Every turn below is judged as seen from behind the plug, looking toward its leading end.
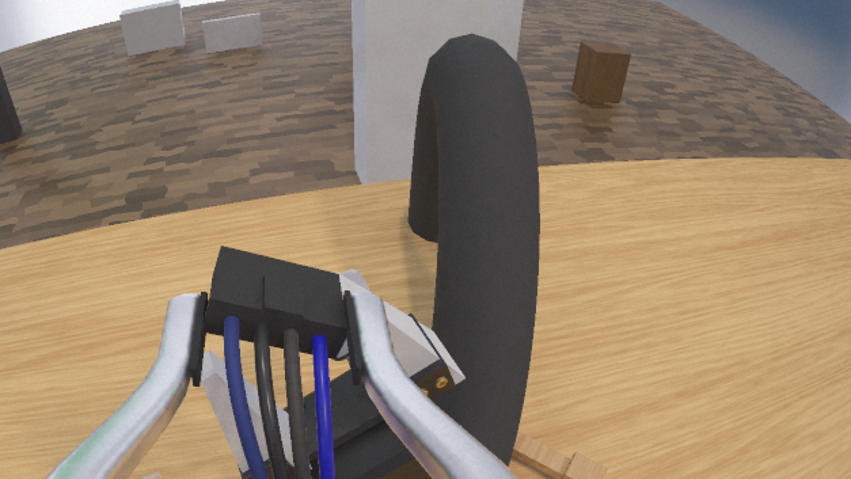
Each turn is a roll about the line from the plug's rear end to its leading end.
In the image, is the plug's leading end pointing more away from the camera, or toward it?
Away
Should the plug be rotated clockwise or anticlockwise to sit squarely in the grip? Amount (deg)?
17° anticlockwise
